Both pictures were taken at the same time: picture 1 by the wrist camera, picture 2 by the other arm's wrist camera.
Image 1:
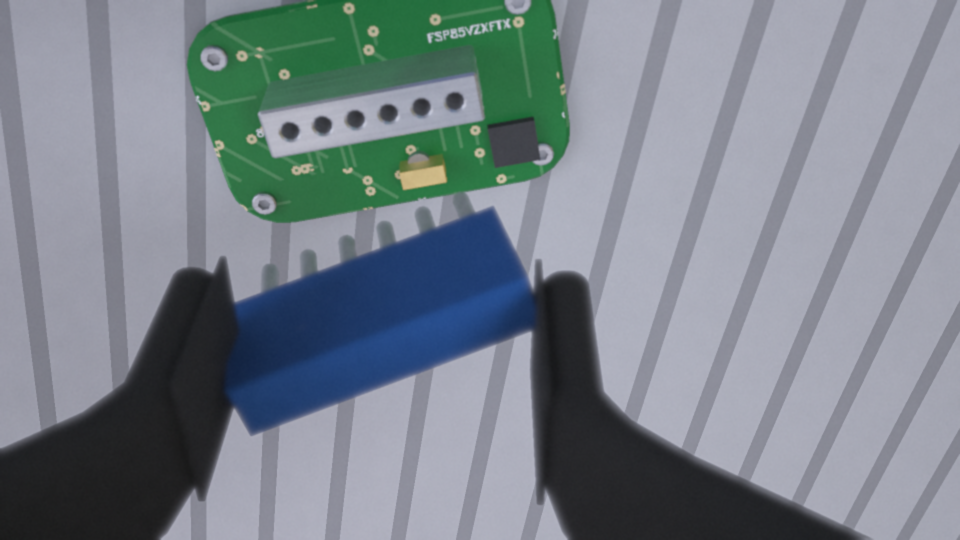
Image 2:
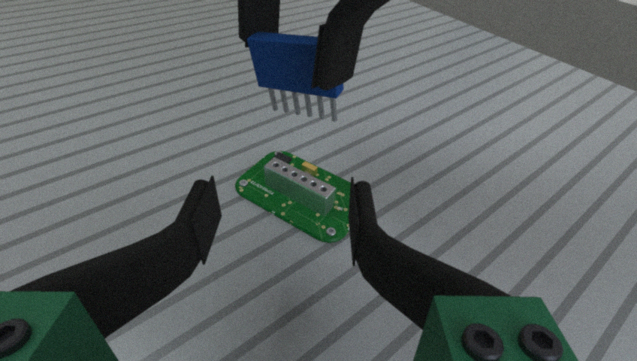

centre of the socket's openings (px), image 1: (372, 117)
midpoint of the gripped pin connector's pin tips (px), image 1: (365, 235)
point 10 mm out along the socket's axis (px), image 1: (368, 146)
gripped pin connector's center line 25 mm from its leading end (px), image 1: (384, 338)
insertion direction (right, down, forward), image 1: [-0.05, -0.55, 0.83]
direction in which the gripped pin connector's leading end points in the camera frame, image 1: [-0.18, -0.46, 0.87]
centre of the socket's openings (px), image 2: (299, 176)
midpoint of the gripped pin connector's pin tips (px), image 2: (303, 114)
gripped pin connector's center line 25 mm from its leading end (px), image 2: (293, 49)
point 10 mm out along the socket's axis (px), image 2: (299, 159)
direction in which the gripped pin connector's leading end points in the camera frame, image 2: [0.11, 0.72, 0.69]
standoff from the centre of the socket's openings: 3.1 cm
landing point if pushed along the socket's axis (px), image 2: (301, 173)
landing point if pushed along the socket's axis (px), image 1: (376, 129)
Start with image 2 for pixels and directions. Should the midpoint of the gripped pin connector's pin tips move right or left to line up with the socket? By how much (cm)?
left, 0.1 cm
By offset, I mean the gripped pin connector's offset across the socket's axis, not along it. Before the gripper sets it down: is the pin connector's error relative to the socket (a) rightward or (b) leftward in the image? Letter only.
a
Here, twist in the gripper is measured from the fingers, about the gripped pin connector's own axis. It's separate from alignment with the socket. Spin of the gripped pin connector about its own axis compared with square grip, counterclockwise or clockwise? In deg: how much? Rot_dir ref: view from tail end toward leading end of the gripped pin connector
counterclockwise, 18°
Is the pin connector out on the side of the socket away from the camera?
Yes
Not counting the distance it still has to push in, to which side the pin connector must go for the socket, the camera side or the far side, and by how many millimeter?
To the camera side, 2 mm.
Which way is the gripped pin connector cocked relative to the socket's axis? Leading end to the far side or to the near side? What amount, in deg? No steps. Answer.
near side, 1°
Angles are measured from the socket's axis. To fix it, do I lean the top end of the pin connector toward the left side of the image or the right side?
Right side
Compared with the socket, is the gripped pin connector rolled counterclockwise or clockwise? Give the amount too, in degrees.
counterclockwise, 7°
